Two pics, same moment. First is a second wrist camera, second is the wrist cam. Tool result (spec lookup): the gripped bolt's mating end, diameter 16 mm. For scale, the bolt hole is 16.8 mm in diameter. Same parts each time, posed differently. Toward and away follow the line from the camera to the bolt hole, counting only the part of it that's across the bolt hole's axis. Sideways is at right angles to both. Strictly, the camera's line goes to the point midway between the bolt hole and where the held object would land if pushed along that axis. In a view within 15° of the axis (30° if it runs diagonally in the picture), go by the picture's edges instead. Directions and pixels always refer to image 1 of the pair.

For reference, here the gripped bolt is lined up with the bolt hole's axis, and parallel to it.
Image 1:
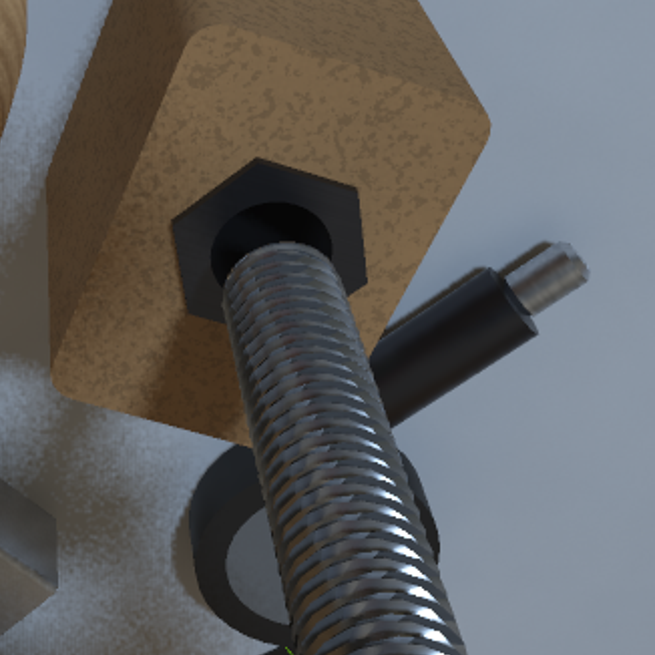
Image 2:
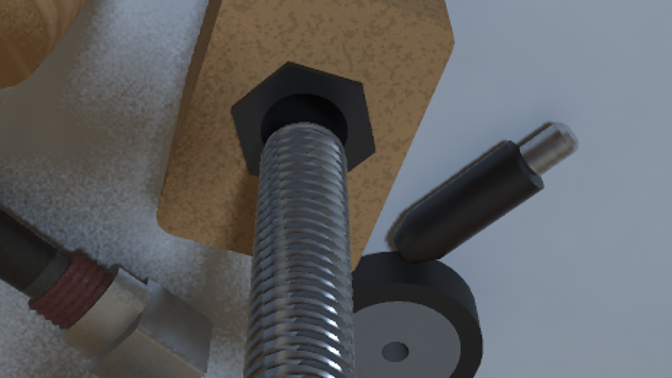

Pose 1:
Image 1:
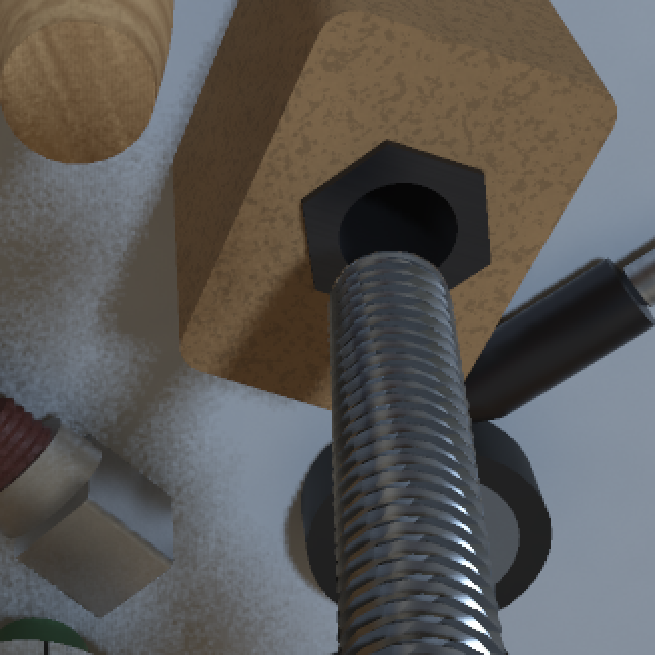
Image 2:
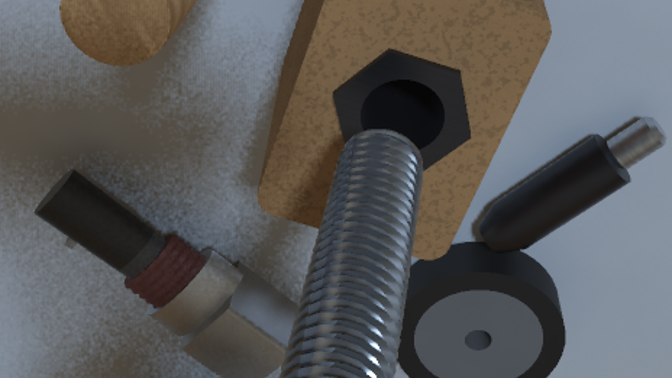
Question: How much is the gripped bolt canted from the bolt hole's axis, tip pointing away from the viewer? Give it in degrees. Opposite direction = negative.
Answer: 2
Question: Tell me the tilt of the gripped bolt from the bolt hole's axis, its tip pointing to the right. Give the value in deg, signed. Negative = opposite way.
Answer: 5

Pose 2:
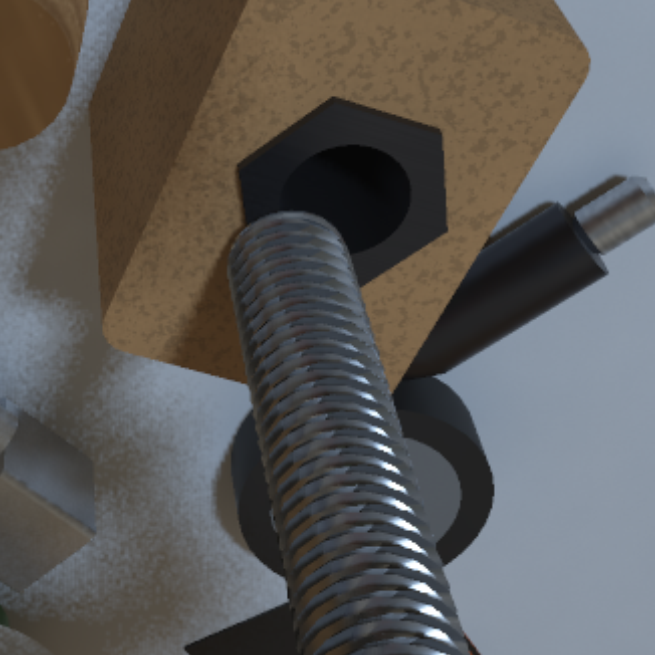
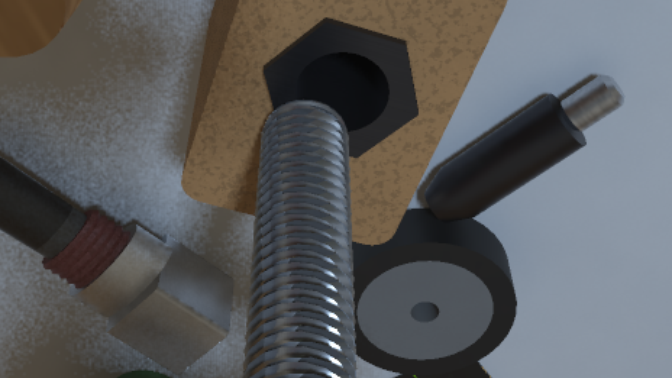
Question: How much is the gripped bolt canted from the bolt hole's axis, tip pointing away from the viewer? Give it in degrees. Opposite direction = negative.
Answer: 0
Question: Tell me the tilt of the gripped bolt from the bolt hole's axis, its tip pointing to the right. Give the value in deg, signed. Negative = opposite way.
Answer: 0

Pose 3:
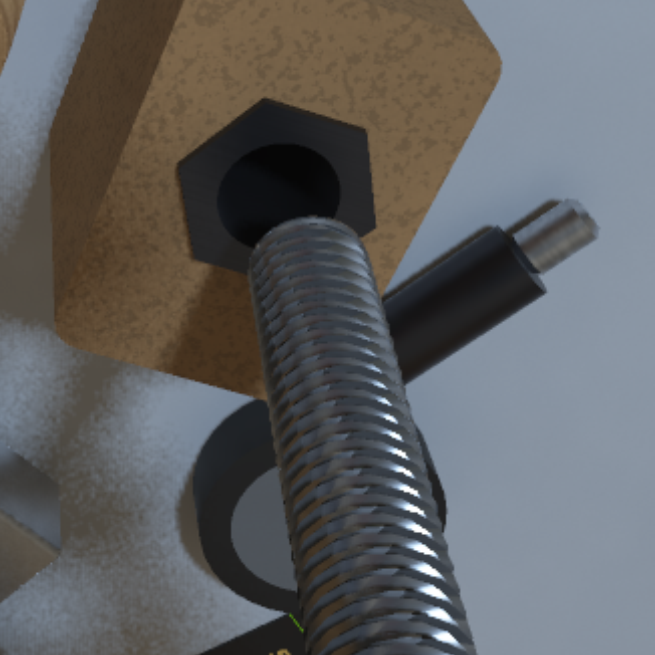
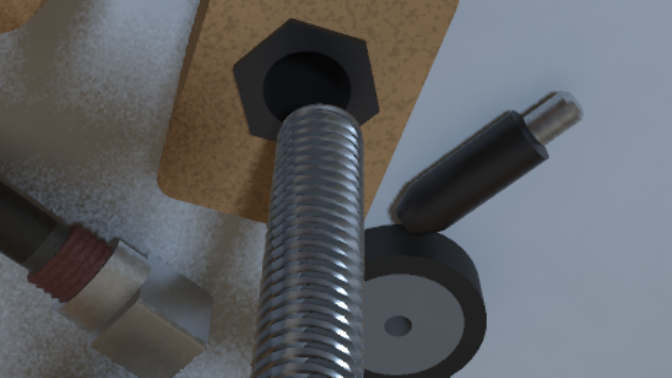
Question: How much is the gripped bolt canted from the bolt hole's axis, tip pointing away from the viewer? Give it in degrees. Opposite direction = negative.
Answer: -2
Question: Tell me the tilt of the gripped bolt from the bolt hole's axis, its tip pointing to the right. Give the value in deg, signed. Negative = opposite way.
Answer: 3
